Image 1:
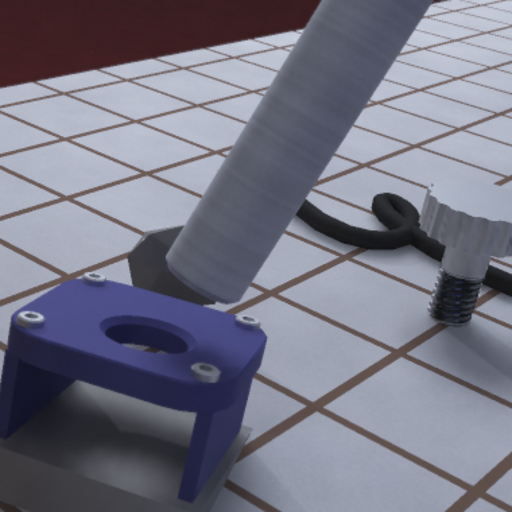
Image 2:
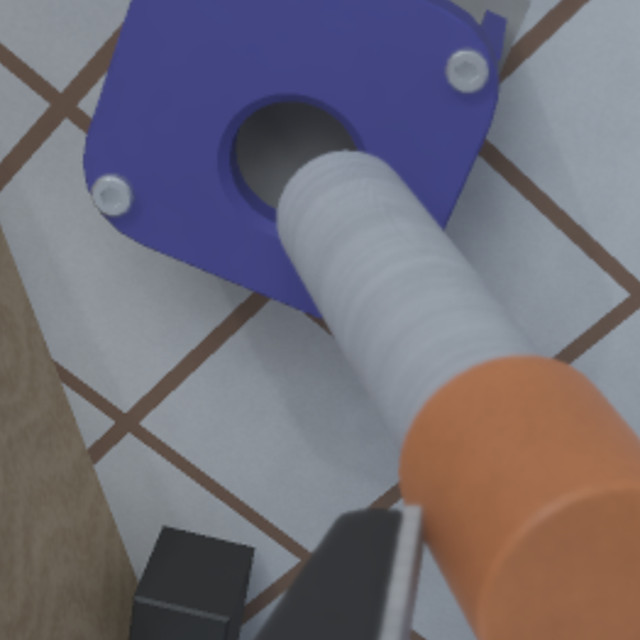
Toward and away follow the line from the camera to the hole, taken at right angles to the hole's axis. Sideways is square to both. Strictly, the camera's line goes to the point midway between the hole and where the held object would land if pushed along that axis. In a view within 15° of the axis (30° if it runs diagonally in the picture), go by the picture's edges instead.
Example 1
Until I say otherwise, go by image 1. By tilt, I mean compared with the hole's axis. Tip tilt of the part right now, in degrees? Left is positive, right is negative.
+20°

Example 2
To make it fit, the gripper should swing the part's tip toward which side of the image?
Right

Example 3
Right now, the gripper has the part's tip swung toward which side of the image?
Left

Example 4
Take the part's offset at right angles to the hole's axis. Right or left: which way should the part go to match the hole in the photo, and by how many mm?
Left, 7.7 mm

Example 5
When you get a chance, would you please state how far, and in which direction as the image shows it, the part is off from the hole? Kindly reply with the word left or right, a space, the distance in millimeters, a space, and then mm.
right 7.7 mm

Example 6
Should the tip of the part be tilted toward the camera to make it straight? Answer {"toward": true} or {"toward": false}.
{"toward": false}

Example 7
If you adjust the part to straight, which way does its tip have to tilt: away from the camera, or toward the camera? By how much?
Away from the camera, 4 degrees
